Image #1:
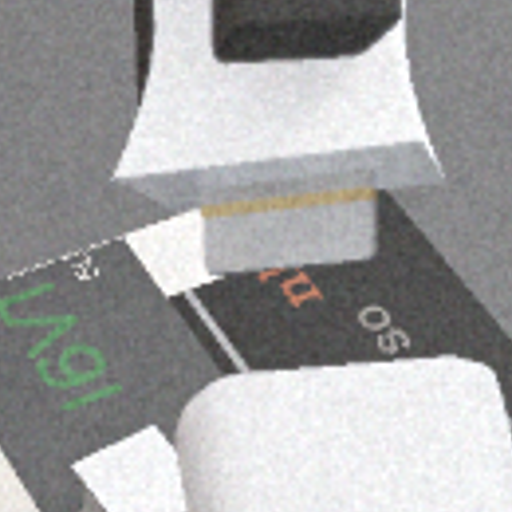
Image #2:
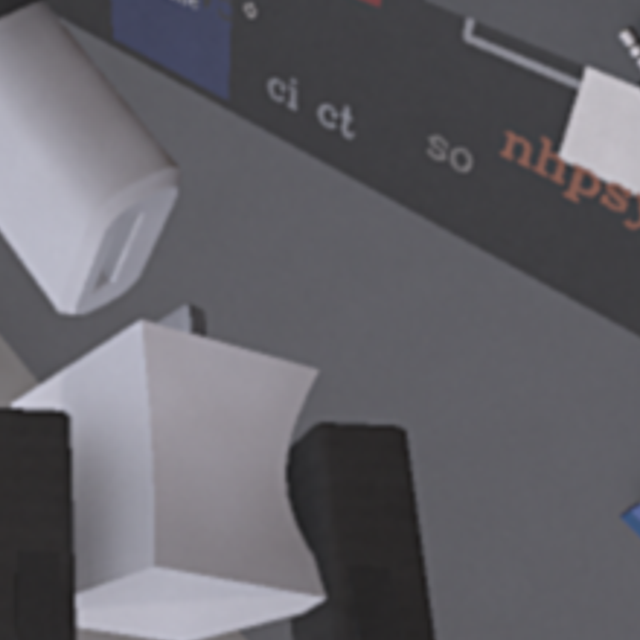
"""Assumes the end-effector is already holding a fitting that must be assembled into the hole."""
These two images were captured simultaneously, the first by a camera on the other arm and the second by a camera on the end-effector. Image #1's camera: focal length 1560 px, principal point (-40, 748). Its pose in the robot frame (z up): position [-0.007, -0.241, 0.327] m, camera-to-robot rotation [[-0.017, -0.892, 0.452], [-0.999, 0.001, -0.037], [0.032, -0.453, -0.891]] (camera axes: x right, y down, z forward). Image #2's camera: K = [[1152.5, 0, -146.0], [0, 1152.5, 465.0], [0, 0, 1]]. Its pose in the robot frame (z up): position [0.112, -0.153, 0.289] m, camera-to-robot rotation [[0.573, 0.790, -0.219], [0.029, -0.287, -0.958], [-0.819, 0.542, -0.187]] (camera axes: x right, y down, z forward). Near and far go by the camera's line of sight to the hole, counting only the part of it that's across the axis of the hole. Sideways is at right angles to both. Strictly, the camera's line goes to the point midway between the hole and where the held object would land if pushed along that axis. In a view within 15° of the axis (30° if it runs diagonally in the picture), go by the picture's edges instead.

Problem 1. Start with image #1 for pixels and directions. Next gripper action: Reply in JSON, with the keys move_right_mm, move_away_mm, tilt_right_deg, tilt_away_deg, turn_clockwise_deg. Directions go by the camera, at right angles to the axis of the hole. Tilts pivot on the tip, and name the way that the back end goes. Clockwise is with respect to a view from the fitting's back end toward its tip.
{"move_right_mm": 0.5, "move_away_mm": 3.1, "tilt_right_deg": -11, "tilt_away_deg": 30, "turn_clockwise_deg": -24}

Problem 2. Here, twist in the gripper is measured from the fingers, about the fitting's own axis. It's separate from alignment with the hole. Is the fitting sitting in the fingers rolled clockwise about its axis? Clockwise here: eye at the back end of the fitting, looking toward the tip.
yes

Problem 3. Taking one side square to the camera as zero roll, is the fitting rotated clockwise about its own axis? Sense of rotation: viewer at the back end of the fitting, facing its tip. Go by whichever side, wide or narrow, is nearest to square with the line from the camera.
yes
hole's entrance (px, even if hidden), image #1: (322, 392)
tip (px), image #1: (289, 267)
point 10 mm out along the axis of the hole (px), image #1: (301, 296)
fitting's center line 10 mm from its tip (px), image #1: (286, 145)
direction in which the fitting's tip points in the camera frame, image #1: [0.06, 0.98, 0.18]
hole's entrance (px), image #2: (116, 255)
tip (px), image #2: (154, 331)
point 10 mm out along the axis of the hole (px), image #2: (165, 320)
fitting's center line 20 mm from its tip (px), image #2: (164, 495)
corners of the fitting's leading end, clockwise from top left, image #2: (110, 352), (187, 303), (202, 308), (125, 355)
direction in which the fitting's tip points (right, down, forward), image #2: [0.04, -0.94, 0.35]
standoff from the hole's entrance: 11.1 mm
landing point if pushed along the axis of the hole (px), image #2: (100, 258)
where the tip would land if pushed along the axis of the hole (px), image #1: (312, 375)

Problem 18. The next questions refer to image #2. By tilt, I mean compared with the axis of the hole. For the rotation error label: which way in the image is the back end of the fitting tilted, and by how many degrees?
Left, 29°
